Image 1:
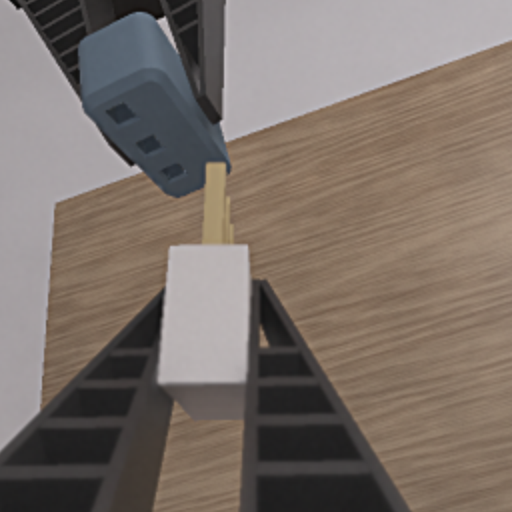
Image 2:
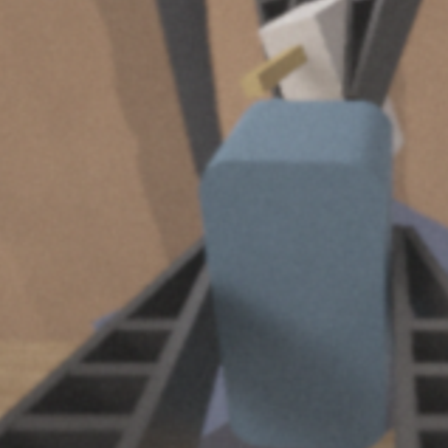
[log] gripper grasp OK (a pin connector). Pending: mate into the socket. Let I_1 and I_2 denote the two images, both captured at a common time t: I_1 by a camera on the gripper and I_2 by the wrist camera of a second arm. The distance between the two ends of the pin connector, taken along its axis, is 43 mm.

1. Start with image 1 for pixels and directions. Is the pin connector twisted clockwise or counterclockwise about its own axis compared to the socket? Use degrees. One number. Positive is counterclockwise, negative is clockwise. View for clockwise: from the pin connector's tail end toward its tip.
-19

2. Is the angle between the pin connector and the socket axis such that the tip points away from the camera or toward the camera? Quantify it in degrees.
toward, 4°

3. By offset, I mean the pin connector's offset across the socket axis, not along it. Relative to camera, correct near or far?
Far

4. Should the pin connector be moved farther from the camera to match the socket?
Yes

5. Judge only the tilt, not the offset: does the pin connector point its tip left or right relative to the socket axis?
right

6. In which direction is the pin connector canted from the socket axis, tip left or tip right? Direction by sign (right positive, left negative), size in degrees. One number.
13
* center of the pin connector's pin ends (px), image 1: (222, 201)
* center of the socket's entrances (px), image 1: (149, 147)
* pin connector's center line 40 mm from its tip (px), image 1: (215, 387)
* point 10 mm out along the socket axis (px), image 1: (154, 178)
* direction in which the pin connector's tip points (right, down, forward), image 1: [-0.01, -0.89, 0.45]
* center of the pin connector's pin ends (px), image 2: (277, 148)
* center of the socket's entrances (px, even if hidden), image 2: (345, 218)
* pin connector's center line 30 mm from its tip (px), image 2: (334, 93)
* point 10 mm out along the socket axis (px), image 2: (352, 188)
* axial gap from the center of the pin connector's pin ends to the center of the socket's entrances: 24.4 mm
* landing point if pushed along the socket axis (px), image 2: (245, 213)
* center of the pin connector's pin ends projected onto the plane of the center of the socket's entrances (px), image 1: (203, 121)
